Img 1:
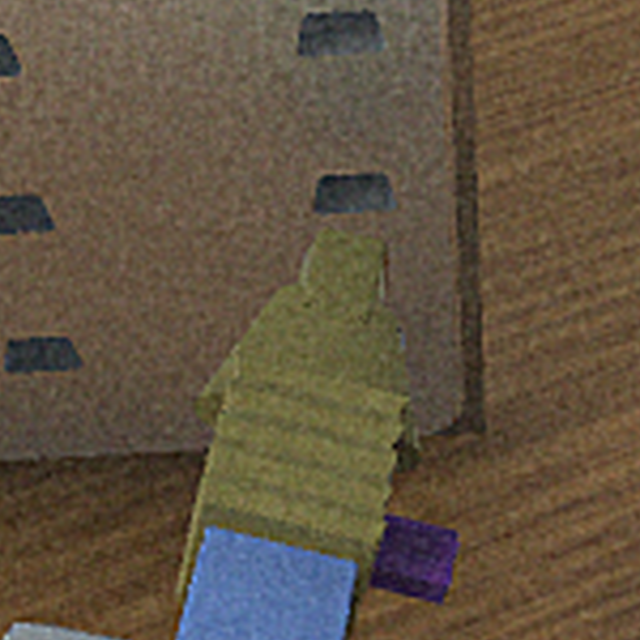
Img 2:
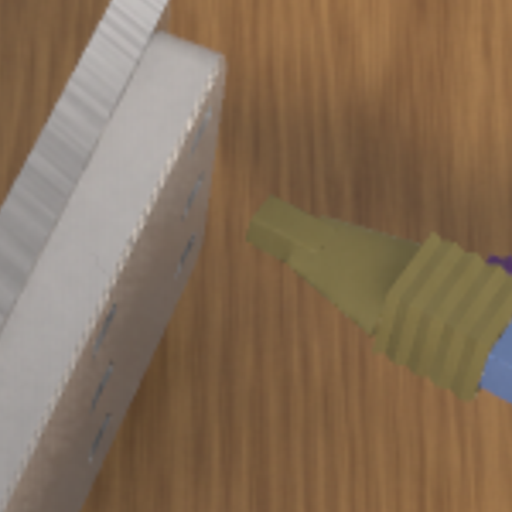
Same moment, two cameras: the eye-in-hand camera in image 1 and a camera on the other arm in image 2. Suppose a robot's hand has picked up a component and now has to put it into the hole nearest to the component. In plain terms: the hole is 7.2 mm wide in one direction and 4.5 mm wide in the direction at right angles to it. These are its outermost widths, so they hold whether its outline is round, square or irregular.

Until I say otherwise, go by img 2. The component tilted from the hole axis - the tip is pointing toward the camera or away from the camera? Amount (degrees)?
Away, 9°

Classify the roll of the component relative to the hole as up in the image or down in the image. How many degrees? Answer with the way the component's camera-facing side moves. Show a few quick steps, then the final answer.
Across its tip, its midline runs from (246, 231) to (272, 200)
Matched to the hole, that would run from (245, 235) to (272, 196)
So it's rolled about 14° up in the image
=> Up, 14°

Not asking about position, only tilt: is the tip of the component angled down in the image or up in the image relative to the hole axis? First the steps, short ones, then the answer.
Tip at (259, 215)
30 mm back along its center line: (464, 324)
If it were straight, that would be at (477, 303)
The difference has a component of 24.0 px down in the image
At about 7.92 px/mm, that's 24.0 / 7.92 = 3.0 mm
Its back end leans asin(3.0 / 30) = 6° that way, so its tip points up in the image
=> Up

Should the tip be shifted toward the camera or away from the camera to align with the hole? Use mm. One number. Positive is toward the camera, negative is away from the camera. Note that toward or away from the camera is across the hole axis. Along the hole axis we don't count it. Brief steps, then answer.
Img 2: tip at (259, 215), hole at (193, 194)
Img 1: tip at (349, 252), hole at (353, 193)
Let g be the gap along the axis, d the offset away from img 2's camera, and s the offset downward in img 2
s ≈ -0.6 mm
In img 2 it looks 9.0 mm out along the axis: 0.99 g + 0.13 d = 9.0
In img 1 it looks 4.7 mm out along the axis: 0.68 g + 0.64 d + 0.35 s = 4.7
Solving: g = 9.4 mm, d = -2.3 mm
=> -2.3
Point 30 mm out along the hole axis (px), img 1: (364, 467)
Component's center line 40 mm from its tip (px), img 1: (262, 630)
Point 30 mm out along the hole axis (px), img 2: (406, 280)
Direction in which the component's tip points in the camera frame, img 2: [-0.84, -0.43, 0.33]
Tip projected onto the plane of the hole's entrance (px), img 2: (193, 189)
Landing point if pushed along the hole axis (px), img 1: (347, 173)

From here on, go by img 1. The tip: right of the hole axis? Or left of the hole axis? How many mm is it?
Left, 0.5 mm
